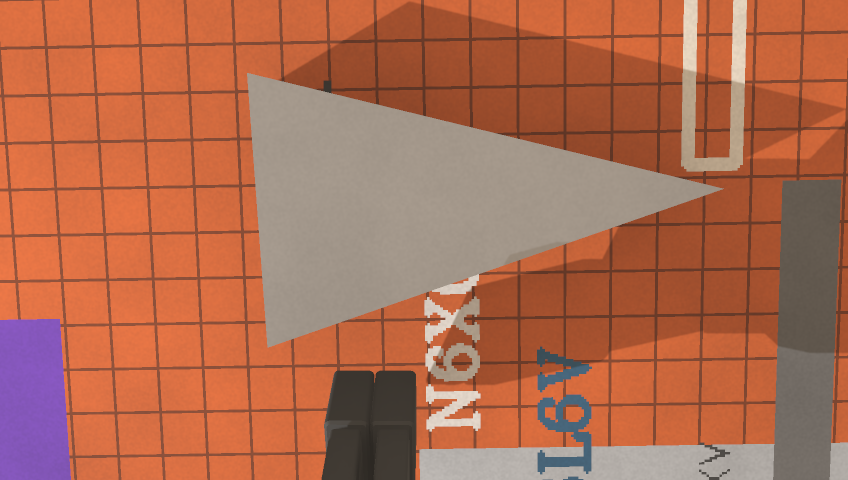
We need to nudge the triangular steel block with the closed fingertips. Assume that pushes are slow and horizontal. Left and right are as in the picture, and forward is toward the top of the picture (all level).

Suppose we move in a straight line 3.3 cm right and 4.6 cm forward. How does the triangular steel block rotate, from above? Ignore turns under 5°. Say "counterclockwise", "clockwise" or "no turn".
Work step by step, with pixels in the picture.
The push goes from (376, 405) to (543, 175).
In the picture, it goes mostly up.
The center of mass is at (413, 202).
The push's line passes right of the center of mass.
Pushing up, right of the center of mass, turns it counterclockwise.
Answer: counterclockwise
